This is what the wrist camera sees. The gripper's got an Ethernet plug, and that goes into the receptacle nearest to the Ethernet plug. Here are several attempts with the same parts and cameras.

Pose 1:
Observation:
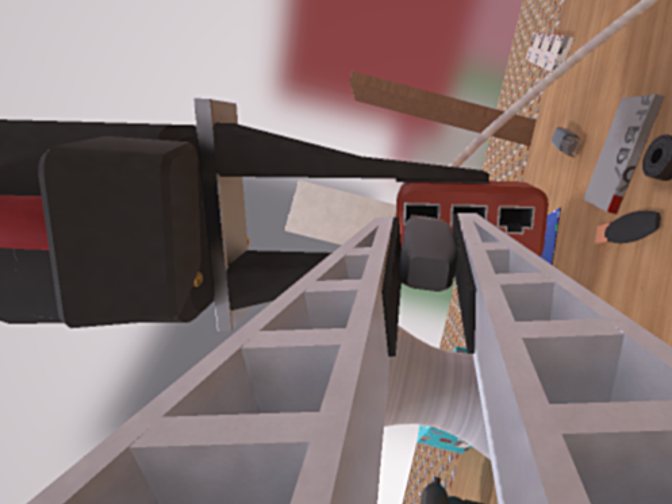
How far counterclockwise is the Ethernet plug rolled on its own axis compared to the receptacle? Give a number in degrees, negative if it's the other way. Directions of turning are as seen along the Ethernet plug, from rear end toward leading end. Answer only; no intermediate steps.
-6

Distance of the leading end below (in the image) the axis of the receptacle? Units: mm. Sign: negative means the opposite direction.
2

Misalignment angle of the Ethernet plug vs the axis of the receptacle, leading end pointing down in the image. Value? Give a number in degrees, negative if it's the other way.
0
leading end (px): (425, 226)
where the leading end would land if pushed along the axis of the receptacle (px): (425, 220)

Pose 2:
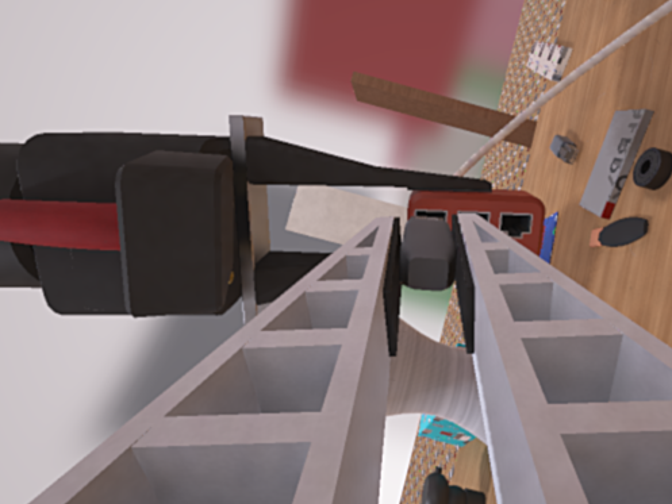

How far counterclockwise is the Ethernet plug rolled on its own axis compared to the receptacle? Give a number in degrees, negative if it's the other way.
-2

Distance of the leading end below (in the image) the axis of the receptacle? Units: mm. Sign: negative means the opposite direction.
-3

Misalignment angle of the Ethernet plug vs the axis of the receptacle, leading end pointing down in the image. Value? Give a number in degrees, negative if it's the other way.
0
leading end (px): (426, 226)
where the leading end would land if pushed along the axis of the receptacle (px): (425, 212)

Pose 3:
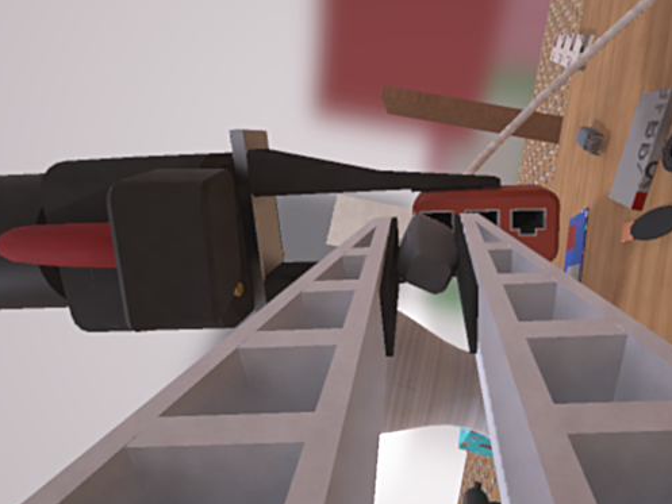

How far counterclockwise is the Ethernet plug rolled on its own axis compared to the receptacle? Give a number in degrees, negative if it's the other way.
-27

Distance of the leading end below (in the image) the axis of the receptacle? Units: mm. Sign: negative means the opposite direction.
-2

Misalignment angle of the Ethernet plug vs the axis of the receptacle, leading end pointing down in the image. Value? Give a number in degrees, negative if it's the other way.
-1
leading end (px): (426, 226)
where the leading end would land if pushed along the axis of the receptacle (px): (429, 216)

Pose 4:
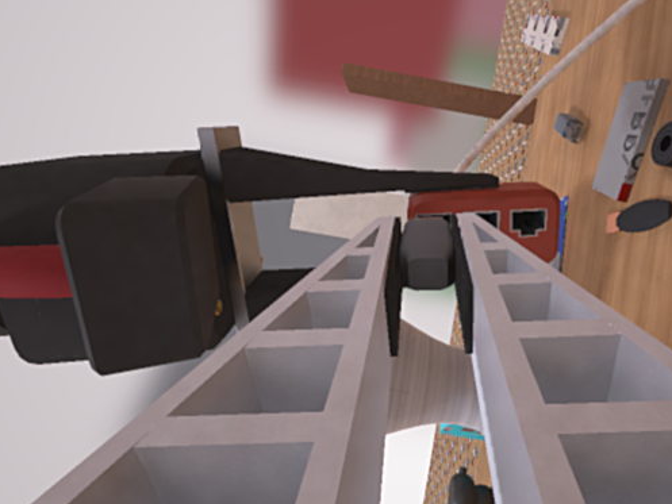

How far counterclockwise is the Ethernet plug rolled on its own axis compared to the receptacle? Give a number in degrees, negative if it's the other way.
-1

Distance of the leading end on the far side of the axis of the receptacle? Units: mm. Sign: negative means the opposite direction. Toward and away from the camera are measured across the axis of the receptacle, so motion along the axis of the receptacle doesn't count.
-2

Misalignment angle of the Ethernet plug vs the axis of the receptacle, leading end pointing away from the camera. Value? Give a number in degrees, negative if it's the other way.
2
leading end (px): (426, 226)
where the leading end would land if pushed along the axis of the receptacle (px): (425, 220)

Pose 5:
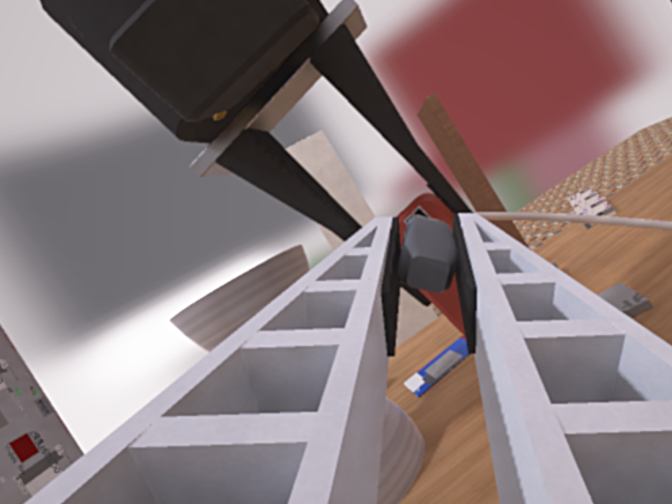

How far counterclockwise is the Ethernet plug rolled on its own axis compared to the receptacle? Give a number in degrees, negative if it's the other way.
32

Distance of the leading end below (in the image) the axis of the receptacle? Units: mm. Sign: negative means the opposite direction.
-1

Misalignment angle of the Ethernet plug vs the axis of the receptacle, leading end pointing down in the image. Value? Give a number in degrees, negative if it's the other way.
-8
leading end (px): (426, 226)
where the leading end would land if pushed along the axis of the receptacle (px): (427, 222)

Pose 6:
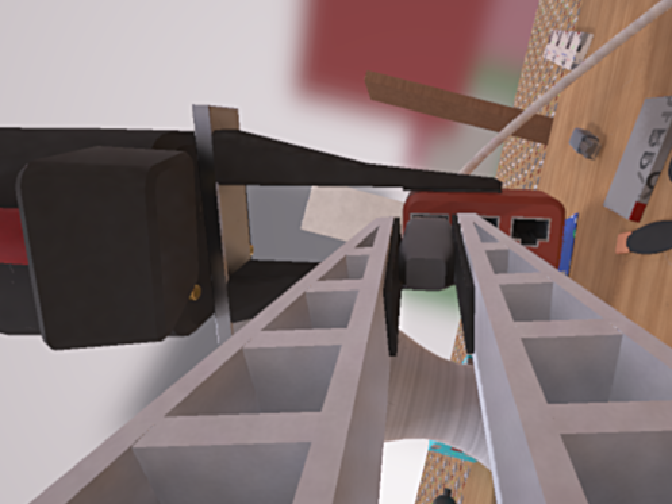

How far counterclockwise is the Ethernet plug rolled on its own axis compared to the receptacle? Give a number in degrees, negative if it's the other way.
0

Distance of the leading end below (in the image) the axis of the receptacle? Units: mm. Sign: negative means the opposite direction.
0

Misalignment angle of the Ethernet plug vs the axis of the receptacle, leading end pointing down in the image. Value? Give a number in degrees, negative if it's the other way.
0
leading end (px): (429, 225)
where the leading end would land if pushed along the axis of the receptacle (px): (429, 225)
